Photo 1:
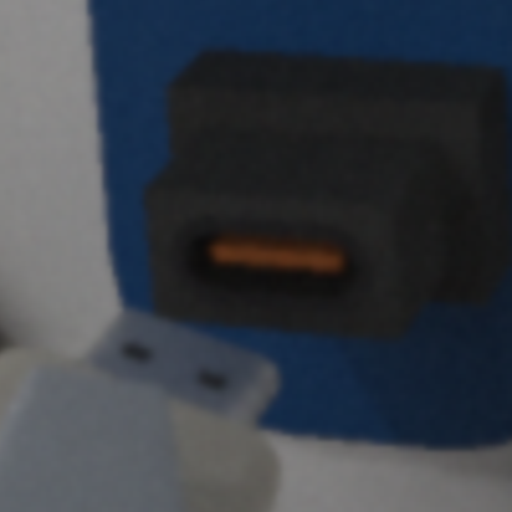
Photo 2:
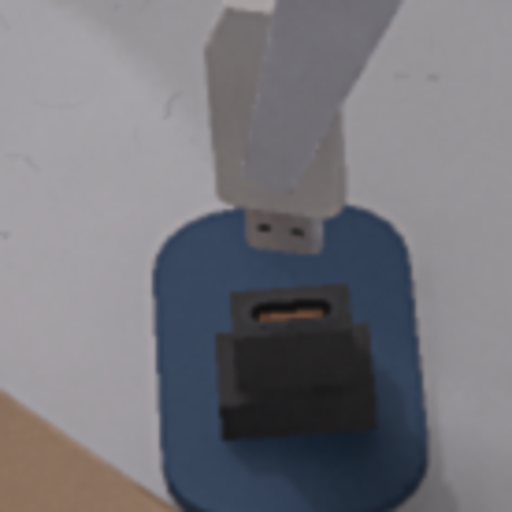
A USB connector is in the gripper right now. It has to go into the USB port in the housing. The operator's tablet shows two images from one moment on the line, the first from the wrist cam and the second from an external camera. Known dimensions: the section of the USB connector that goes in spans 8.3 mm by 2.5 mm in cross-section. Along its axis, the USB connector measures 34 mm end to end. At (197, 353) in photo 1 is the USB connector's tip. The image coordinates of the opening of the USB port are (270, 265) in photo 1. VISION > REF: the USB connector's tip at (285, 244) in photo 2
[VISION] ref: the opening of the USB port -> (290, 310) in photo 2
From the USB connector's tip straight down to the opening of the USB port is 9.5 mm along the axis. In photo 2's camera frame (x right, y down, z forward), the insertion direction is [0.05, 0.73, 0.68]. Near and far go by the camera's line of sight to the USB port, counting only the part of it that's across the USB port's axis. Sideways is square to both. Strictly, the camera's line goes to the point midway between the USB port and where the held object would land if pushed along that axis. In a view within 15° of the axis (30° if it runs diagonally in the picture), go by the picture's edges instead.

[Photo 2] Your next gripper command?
Roll the USB connector 17 deg anticlockwise, as seen from its rear end. Then push it straight in.
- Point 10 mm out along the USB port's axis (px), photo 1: (194, 363)
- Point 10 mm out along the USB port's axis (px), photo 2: (286, 242)
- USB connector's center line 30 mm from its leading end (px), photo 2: (269, 33)
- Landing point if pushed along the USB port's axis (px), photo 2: (290, 309)
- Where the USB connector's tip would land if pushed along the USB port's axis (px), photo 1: (269, 261)
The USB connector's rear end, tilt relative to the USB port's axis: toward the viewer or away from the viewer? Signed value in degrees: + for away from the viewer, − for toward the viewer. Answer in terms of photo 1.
+1
